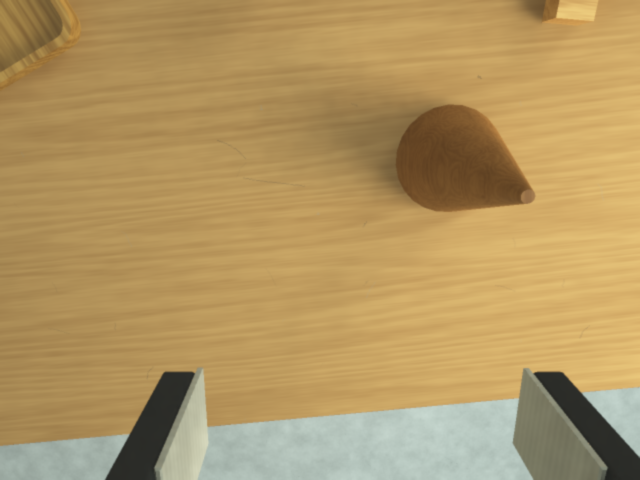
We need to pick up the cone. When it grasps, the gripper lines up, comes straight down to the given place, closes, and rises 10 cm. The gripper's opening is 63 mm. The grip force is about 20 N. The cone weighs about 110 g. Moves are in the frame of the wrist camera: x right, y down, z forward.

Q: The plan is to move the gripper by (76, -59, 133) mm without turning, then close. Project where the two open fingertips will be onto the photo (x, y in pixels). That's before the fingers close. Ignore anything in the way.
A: (431, 186) and (562, 187)

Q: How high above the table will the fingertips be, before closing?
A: 102 mm

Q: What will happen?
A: It's held firmly, and lifts cleanly.

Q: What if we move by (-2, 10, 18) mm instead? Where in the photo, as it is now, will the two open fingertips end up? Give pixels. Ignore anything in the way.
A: (216, 423) and (479, 422)
